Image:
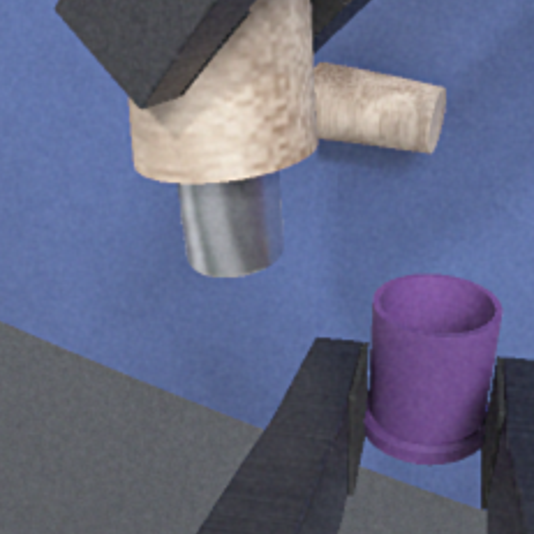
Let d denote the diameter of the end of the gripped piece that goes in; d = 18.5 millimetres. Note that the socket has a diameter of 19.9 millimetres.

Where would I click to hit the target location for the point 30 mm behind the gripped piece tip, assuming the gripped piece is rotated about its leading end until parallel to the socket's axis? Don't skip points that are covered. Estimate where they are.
[232, 95]

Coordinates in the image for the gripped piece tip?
[236, 253]

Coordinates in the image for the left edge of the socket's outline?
[380, 302]

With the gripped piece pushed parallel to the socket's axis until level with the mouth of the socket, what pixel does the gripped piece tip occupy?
[236, 262]

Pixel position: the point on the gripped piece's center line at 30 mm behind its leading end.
[221, 98]

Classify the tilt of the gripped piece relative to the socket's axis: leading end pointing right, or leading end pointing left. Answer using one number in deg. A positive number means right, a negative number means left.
3

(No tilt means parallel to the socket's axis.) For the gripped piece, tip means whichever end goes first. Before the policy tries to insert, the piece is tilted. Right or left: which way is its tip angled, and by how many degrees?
Right, 3 degrees

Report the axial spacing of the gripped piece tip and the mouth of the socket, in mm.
1.7 mm

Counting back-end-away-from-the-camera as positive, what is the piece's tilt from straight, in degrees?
-3 degrees

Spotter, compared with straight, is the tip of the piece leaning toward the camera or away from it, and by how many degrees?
Away from the camera, 3°

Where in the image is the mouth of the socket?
[438, 303]

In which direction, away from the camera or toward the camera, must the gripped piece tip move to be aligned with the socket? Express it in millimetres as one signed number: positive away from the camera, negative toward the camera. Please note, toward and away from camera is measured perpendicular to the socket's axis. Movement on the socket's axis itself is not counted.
-15.2

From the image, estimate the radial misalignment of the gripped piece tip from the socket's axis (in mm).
39.5 mm
